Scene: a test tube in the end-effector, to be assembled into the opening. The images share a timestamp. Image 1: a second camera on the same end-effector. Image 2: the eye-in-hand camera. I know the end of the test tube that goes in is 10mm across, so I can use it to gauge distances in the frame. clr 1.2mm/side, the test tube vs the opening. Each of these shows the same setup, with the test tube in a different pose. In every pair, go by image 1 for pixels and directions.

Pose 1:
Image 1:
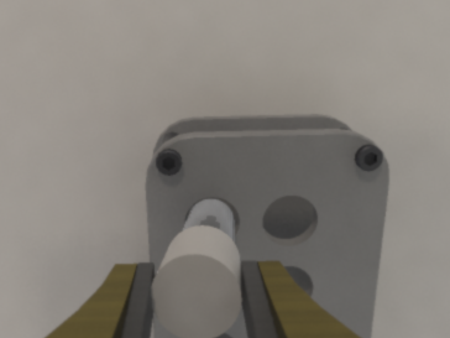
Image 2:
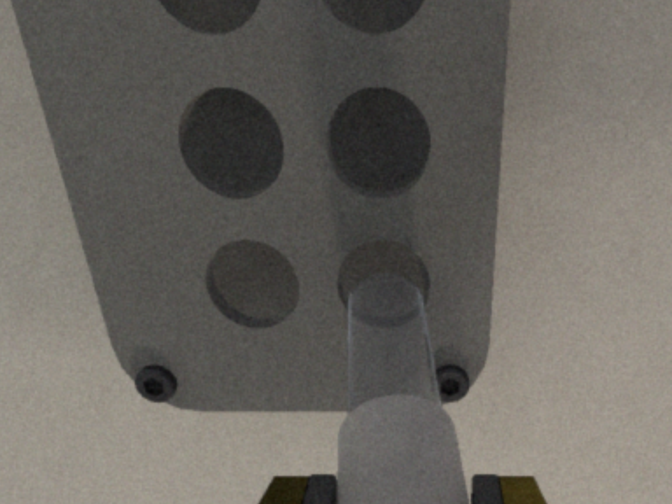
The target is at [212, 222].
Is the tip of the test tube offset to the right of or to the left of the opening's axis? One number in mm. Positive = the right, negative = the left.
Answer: -0.2

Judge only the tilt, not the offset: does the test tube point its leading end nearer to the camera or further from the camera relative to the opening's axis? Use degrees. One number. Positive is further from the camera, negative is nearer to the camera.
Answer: 9.8

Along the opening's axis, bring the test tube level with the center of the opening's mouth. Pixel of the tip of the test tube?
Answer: [210, 216]

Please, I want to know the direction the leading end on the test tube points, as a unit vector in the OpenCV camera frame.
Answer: [0.10, -0.15, 0.98]

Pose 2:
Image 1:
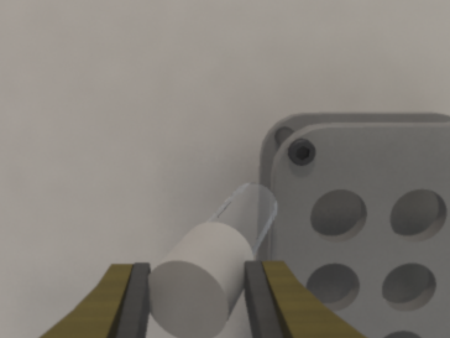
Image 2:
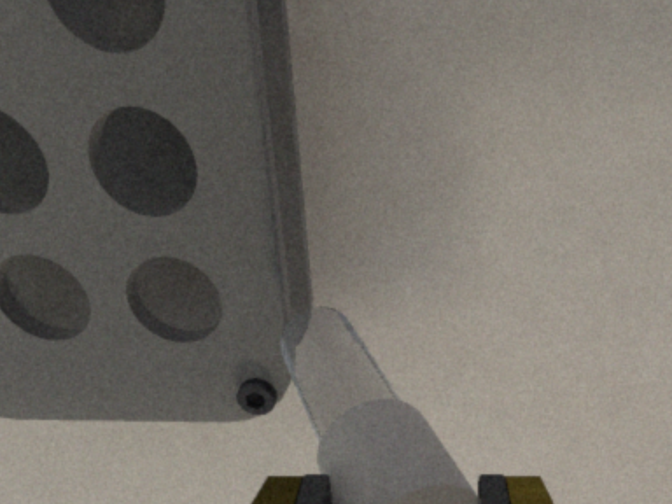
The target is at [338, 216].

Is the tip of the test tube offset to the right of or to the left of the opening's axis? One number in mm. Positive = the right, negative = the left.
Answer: -18.9

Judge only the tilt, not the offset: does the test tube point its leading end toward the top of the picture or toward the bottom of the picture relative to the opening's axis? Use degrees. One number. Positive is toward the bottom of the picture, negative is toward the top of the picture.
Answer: -1.3

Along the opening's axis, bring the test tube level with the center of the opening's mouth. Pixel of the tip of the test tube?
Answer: [253, 200]

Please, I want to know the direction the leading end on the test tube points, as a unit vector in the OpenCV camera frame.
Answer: [0.36, -0.26, 0.89]
